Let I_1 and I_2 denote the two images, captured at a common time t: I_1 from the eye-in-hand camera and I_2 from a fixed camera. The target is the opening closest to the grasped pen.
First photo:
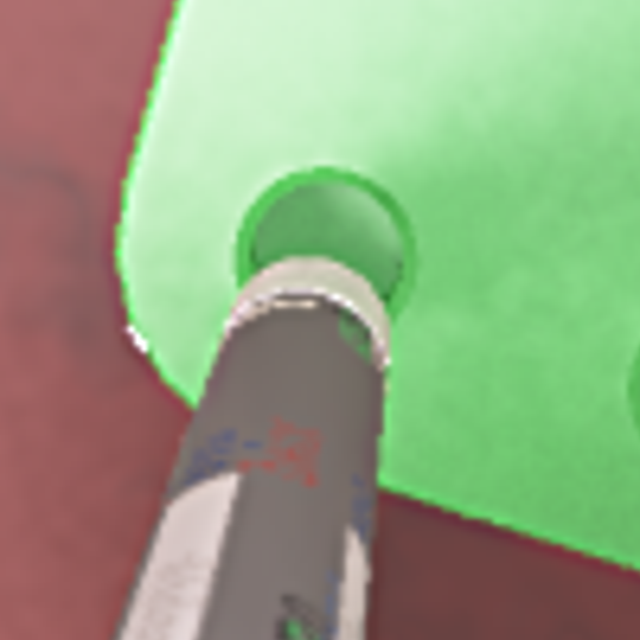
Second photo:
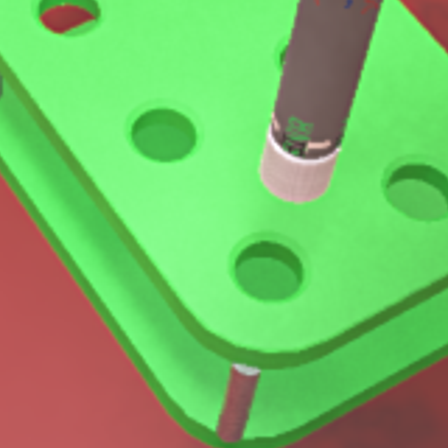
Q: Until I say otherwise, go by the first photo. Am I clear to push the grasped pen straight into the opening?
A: Yes. It's lined up and straight, so guide it straight in.
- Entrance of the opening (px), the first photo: (325, 260)
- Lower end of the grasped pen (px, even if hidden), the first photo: (309, 336)
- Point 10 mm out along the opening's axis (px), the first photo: (320, 286)
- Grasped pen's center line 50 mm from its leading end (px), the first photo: (261, 551)
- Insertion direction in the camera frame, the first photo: [0.00, -0.35, 0.94]
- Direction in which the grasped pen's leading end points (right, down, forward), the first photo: [0.00, -0.35, 0.94]
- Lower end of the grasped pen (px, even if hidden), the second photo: (294, 176)
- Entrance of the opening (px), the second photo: (270, 267)
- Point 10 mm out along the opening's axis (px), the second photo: (278, 234)
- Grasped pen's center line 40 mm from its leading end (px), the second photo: (338, 7)
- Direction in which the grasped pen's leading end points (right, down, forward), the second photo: [-0.03, 0.58, 0.81]
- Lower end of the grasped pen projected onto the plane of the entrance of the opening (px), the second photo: (270, 267)
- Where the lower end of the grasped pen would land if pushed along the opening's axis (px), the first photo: (325, 263)
